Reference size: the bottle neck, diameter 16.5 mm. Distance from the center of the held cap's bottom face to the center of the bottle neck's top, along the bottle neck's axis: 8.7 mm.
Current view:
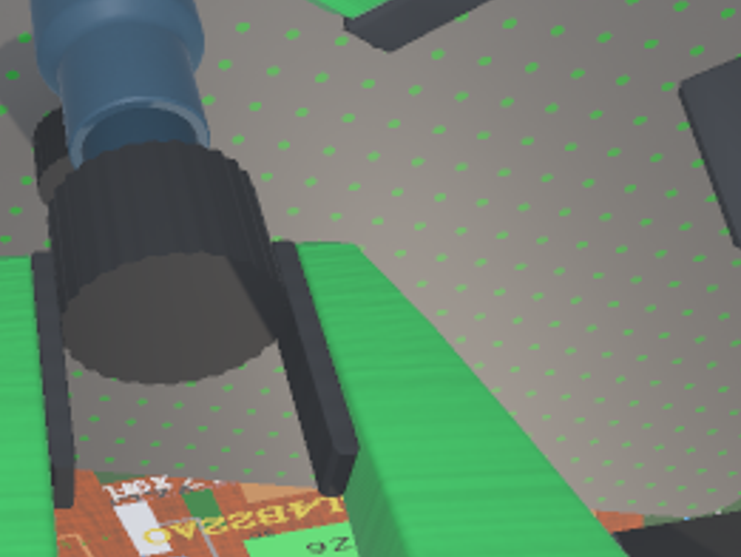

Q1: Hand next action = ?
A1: It's lined up and straight, so guide it straight on.

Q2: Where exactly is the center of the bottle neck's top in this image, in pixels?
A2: x=139, y=147

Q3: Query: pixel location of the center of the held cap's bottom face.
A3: x=150, y=210

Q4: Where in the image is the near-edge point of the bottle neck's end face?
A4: x=129, y=99

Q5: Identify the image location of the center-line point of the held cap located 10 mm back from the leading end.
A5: x=167, y=291

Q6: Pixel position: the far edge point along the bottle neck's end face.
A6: x=148, y=192

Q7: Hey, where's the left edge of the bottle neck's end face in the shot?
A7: x=69, y=159

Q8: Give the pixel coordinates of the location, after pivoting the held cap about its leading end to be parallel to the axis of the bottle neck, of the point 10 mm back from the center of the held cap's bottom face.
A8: x=167, y=291

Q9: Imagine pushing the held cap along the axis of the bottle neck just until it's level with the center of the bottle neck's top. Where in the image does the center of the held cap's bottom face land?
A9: x=138, y=148

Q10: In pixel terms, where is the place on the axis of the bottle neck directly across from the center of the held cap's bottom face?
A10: x=152, y=209

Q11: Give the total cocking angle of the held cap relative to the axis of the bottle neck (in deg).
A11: 0
